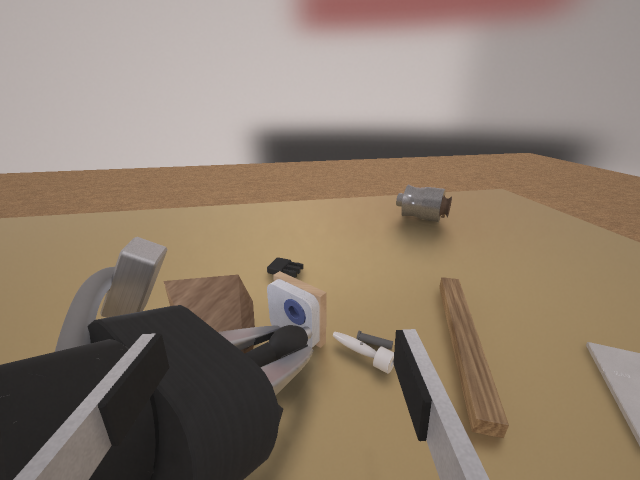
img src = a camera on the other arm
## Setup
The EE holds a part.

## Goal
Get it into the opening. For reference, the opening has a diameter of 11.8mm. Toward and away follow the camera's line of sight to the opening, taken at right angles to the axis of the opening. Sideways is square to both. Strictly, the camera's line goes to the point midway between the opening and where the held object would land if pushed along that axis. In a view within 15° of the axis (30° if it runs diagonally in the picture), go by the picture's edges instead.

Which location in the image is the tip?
(309, 331)
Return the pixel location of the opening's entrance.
(293, 312)
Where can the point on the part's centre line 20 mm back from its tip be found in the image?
(288, 342)
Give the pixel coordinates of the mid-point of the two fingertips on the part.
(294, 339)
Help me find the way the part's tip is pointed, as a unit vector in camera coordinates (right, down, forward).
[0.78, -0.26, 0.57]
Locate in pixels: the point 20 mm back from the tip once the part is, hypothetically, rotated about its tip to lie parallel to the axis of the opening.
(292, 345)
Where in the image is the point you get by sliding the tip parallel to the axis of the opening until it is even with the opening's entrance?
(310, 330)
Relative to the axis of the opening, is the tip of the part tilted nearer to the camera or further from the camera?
nearer
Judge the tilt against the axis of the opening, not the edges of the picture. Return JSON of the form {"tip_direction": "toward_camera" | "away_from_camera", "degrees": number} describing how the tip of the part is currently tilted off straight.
{"tip_direction": "toward_camera", "degrees": 8}
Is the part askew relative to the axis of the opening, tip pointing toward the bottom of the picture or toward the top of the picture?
down
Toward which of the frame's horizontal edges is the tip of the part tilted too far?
Toward the bottom edge
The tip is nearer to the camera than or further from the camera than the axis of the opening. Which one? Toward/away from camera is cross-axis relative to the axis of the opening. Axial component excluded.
nearer
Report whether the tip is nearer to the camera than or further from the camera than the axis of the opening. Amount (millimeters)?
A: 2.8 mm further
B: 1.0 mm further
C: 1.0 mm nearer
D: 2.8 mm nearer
D
